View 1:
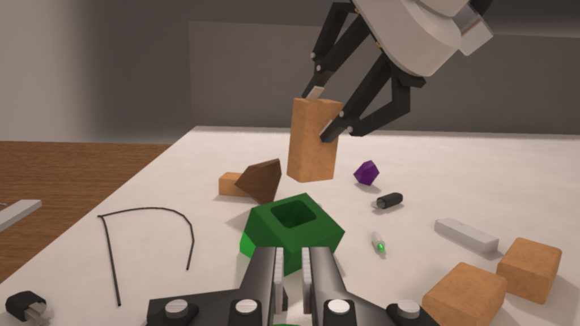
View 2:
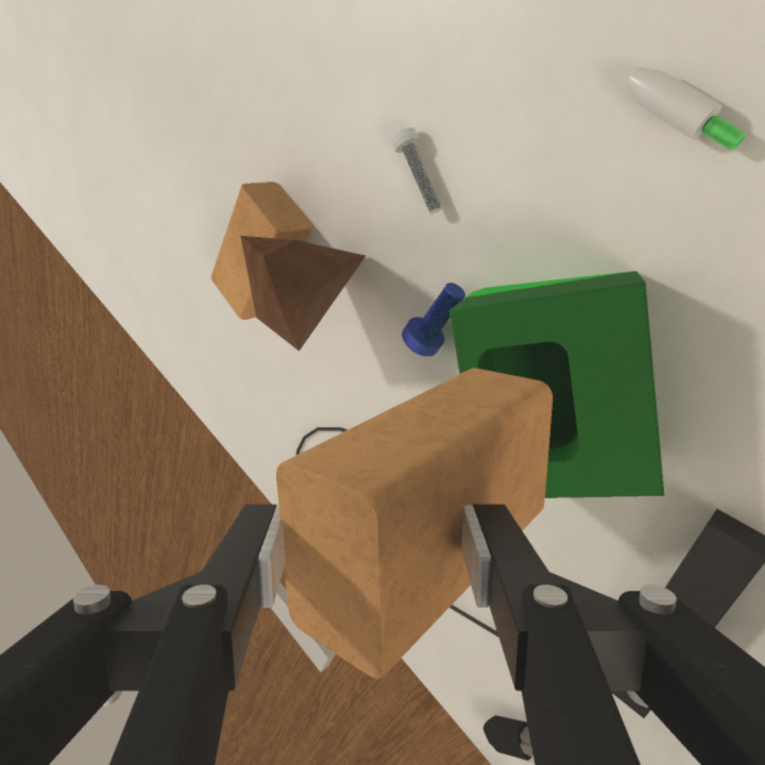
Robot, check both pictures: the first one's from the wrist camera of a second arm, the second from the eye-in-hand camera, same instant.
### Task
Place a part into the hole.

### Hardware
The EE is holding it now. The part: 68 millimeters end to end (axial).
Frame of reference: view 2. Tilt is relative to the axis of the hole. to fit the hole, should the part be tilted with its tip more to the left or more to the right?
left
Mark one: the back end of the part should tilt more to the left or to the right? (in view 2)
right
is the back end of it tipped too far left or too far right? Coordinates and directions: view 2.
left
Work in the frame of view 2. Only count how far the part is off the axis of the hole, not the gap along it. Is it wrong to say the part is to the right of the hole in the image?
Yes
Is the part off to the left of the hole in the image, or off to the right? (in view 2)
It's off to the left.
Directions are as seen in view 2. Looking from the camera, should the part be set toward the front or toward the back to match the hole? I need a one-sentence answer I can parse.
It should be set toward the back.
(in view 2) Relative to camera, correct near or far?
Far
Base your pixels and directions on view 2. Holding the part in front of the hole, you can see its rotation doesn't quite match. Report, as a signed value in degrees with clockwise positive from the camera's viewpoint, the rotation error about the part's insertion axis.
+11 degrees
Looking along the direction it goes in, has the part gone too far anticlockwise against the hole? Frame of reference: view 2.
No
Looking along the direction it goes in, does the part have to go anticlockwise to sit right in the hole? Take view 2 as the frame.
Yes
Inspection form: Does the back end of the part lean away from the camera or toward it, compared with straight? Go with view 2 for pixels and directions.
The back end leans 7° away from the camera.
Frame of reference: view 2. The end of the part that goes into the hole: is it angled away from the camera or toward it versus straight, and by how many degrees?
Toward the camera, 7°
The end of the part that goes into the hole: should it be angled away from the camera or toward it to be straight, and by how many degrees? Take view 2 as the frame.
Away from the camera, 7°
